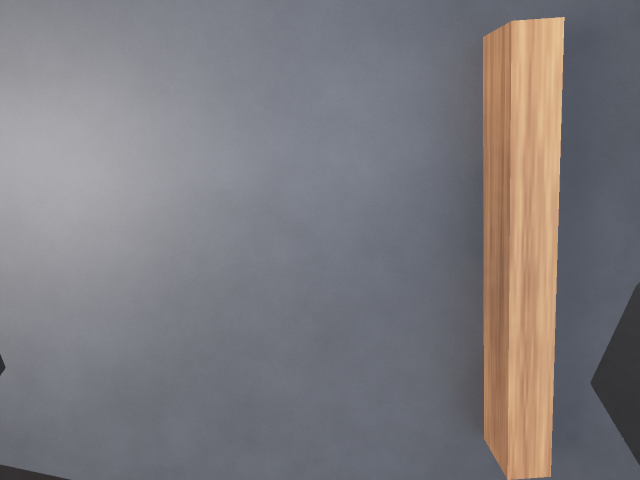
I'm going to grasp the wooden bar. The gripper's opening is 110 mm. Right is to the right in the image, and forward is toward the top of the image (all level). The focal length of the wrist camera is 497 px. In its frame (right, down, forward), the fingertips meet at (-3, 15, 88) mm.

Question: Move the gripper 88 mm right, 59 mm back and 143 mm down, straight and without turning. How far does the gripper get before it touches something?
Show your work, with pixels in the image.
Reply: Path of the gripper's tip: (304, 326) to (489, 329)
Height above the table: 136 mm to -6 mm
After 166 mm, a finger hits the table at (348, 345).
Answer: About 166 mm

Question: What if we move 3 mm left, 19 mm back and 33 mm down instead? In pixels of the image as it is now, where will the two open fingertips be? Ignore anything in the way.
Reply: (73, 342) and (513, 354)

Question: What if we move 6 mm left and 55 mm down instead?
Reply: (89, 247) and (477, 260)

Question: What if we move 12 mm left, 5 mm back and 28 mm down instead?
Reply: (15, 295) and (488, 310)

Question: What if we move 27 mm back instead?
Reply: (7, 454) and (593, 467)

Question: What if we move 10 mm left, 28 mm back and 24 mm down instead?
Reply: (25, 395) and (494, 407)
